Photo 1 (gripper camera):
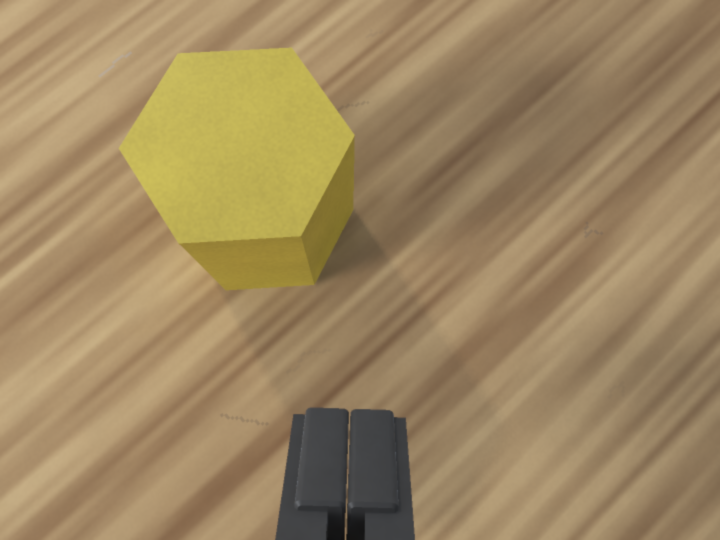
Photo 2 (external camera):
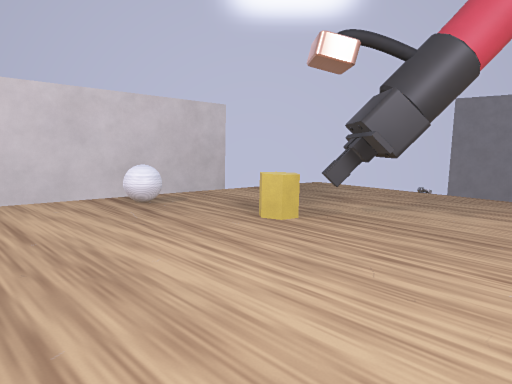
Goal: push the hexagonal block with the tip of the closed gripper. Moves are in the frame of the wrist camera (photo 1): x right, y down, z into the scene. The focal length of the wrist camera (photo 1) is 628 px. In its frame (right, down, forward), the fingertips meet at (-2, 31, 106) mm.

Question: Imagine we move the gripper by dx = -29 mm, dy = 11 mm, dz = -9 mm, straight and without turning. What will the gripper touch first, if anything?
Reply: Nothing

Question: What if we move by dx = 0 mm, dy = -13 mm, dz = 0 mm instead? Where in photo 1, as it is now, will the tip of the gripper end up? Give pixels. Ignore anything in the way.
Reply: (348, 372)

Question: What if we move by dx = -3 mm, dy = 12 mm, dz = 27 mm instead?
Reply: (337, 469)
